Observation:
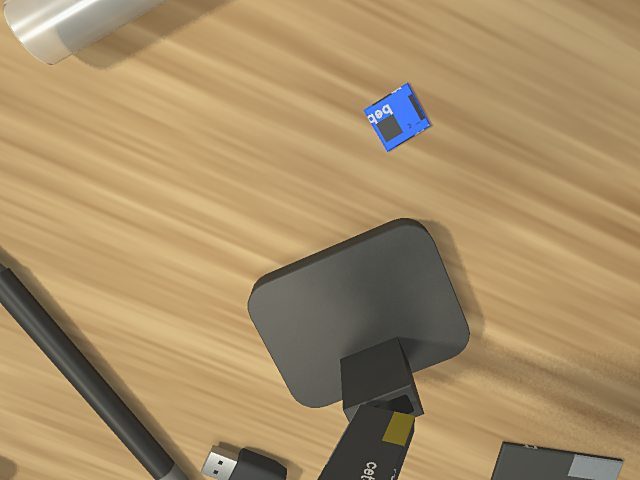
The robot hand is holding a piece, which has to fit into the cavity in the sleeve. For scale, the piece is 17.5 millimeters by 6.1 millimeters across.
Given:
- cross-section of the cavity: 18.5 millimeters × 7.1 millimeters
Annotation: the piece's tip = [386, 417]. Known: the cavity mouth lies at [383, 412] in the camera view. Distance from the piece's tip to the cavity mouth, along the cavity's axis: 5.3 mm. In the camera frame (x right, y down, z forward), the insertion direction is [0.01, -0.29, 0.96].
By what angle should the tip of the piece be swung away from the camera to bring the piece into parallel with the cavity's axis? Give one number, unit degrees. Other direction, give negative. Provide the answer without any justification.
-5

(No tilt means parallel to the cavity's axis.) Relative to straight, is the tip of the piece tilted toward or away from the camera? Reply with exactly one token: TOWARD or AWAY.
AWAY

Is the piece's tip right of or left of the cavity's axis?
Right

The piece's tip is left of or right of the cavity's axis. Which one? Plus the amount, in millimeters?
Right, 1 mm

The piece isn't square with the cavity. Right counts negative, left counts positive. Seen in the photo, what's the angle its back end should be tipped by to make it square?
-21°

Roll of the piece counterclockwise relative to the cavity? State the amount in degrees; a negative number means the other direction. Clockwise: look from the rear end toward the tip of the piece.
-24

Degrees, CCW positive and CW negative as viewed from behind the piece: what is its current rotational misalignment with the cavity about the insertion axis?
-24°

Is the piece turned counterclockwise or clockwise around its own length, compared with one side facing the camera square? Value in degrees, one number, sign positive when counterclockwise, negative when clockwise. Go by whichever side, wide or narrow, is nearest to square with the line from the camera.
19

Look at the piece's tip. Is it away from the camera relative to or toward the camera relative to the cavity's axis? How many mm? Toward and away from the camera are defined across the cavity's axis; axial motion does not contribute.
Toward, 2 mm

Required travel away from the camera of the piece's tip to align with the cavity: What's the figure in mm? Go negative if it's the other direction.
2
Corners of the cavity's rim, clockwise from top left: [352, 414], [406, 393], [414, 411], [361, 431]
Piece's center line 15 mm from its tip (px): [373, 447]
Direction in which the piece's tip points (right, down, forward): [0.37, -0.25, 0.89]
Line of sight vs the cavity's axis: 36°
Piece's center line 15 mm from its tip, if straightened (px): [393, 450]
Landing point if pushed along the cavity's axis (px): [384, 406]
